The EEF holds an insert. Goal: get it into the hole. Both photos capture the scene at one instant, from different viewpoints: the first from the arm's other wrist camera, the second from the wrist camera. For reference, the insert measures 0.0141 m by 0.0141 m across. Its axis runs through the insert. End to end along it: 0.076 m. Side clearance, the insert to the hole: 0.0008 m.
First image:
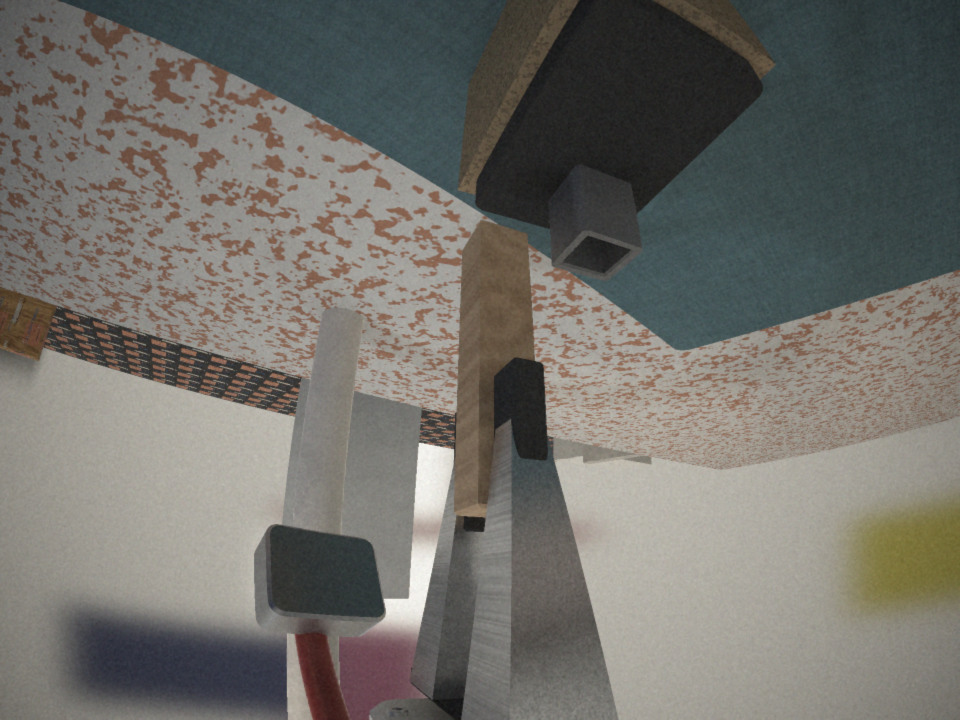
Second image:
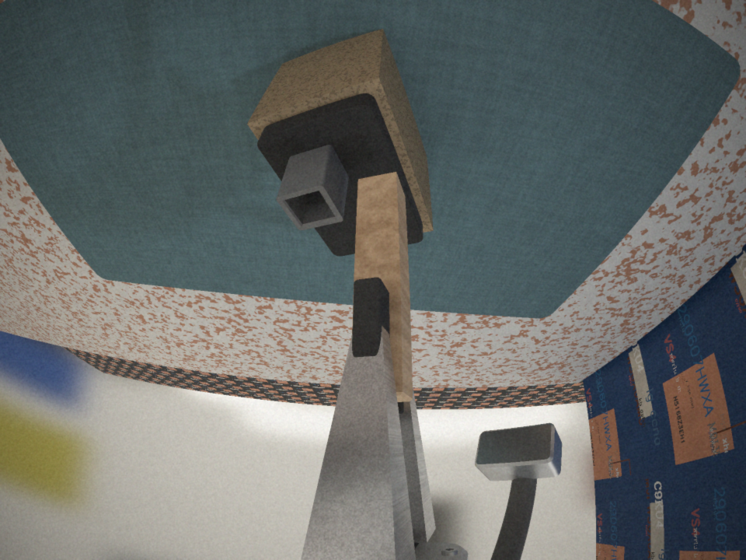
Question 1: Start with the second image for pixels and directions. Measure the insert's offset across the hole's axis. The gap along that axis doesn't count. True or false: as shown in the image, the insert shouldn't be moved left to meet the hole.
False

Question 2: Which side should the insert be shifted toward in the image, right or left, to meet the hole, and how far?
Left, 26.6 mm

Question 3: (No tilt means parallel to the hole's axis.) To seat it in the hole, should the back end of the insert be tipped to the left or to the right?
left

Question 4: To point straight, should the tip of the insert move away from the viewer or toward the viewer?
away

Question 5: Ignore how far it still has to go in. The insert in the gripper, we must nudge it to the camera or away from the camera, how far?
Away from the camera, 18.7 mm.

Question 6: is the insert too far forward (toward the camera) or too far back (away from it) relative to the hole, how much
too far forward, 18.7 mm

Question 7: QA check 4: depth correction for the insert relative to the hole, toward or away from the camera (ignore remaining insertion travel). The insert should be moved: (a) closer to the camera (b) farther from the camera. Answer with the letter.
b

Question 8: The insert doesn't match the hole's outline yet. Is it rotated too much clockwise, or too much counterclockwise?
It's rotated too much clockwise.
